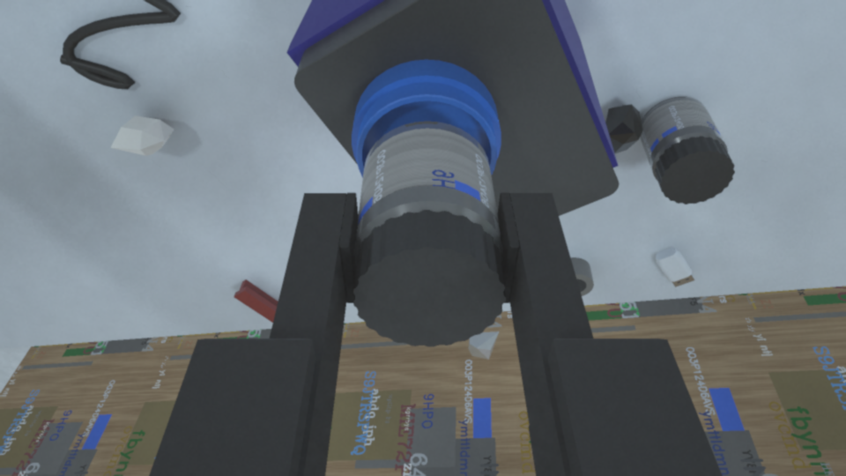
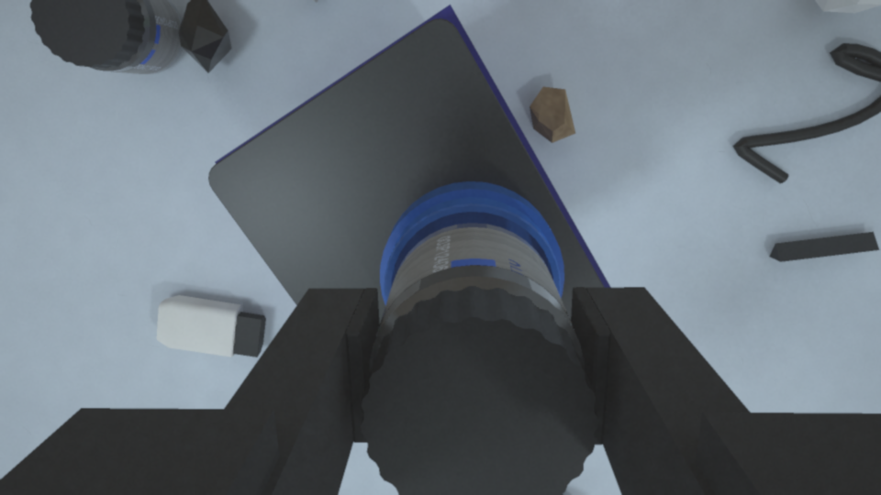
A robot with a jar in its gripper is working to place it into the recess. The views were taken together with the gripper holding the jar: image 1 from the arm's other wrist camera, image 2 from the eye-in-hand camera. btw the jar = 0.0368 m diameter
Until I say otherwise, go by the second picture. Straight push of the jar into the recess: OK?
Yes. It's lined up and straight, so guide it straight in.
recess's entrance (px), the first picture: (426, 158)
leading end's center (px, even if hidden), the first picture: (426, 171)
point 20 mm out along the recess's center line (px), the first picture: (427, 200)
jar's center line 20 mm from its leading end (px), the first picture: (427, 216)
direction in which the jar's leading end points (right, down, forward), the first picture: [0.00, -0.68, 0.73]
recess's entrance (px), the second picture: (471, 290)
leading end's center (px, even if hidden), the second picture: (472, 297)
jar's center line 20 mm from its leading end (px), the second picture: (474, 336)
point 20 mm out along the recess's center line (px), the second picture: (473, 325)
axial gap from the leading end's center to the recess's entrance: 5.9 mm
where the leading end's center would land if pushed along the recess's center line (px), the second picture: (471, 288)
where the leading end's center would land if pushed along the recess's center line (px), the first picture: (426, 160)
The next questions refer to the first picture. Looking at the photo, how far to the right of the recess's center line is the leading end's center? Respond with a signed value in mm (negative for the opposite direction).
0.0
